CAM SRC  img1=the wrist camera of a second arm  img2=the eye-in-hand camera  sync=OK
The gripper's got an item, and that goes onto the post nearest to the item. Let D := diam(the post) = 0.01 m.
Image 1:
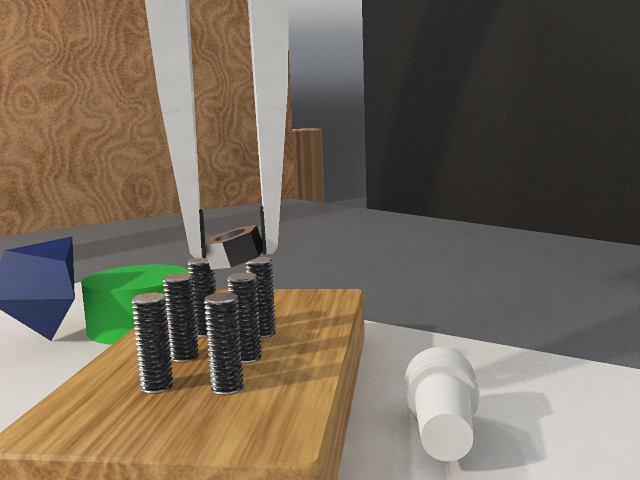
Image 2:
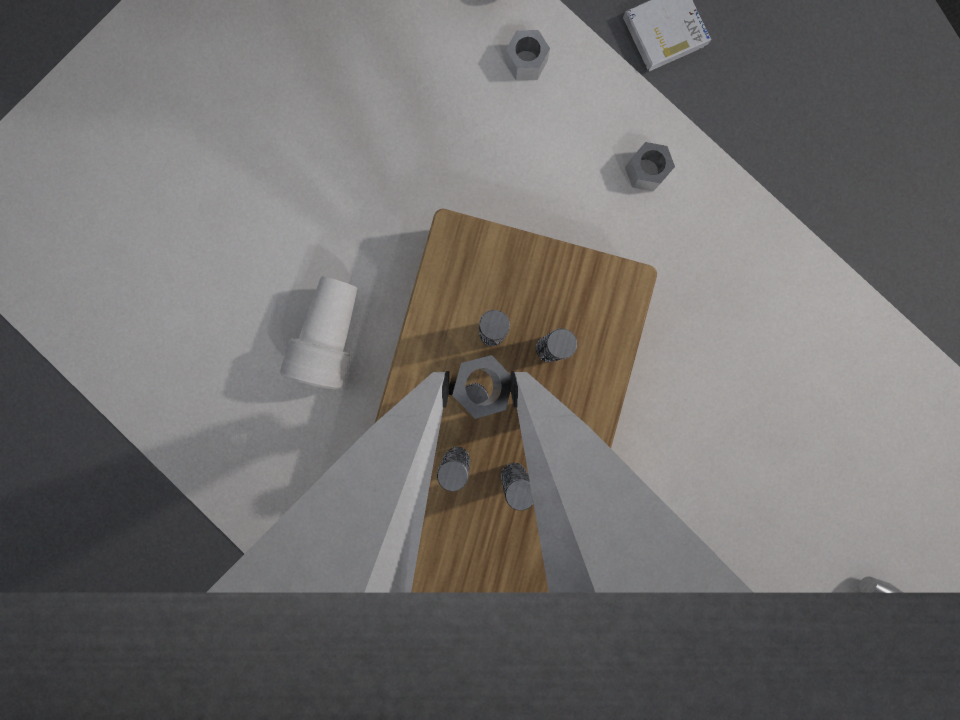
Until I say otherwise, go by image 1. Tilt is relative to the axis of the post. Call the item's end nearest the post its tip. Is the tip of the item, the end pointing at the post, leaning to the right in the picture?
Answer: Yes
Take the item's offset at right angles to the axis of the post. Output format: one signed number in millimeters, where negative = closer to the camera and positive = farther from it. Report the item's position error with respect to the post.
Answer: -4.4
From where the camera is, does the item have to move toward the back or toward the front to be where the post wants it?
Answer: back
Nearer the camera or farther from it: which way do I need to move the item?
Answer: Farther from it.
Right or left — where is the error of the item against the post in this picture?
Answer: Left
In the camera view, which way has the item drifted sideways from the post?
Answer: To the left
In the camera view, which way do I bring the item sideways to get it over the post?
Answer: To the right
